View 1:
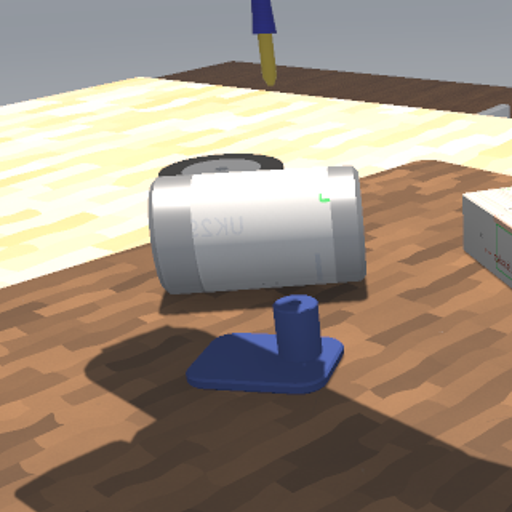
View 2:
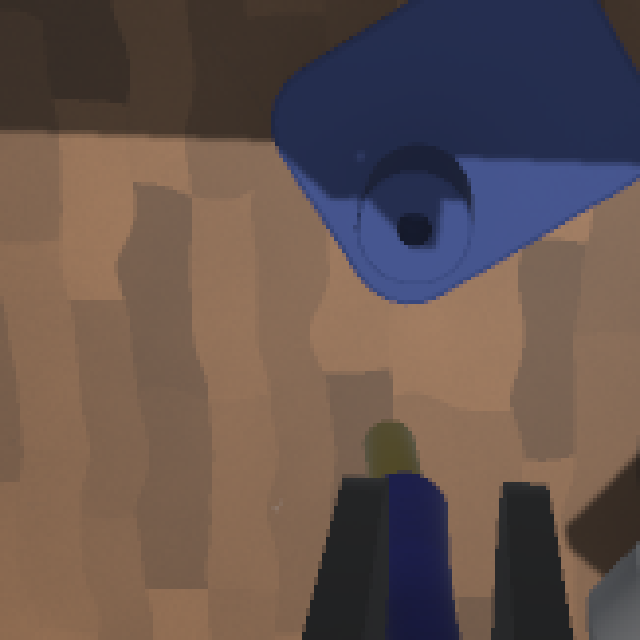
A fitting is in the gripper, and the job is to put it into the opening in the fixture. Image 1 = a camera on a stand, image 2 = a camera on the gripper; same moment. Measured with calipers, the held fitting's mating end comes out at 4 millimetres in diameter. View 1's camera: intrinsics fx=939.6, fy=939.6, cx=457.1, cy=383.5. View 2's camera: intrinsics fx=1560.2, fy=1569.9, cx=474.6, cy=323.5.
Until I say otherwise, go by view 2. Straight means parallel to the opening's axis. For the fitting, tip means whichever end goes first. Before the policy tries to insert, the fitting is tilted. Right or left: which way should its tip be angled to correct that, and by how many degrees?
Right, 7 degrees
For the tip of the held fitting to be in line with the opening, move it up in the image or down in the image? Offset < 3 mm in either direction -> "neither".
neither
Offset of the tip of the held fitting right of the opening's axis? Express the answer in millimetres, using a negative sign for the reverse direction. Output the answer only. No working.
0
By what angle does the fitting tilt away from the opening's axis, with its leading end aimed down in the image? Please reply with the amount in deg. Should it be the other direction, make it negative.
-5
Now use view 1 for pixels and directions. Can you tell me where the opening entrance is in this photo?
(295, 303)
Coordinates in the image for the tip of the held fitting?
(270, 85)
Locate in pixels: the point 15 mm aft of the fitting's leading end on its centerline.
(263, 27)
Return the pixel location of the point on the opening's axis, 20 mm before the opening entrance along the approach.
(288, 241)
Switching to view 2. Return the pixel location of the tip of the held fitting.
(387, 429)
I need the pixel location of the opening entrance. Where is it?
(414, 229)
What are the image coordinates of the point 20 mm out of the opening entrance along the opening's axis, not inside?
(407, 275)
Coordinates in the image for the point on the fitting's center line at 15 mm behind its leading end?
(403, 525)
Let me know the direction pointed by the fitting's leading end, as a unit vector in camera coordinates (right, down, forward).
[-0.13, -0.38, 0.92]
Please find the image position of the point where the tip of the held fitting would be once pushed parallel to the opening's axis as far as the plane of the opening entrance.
(414, 229)
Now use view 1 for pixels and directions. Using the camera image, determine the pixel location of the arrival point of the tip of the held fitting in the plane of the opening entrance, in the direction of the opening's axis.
(294, 303)
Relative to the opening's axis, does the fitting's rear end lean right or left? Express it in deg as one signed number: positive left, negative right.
0
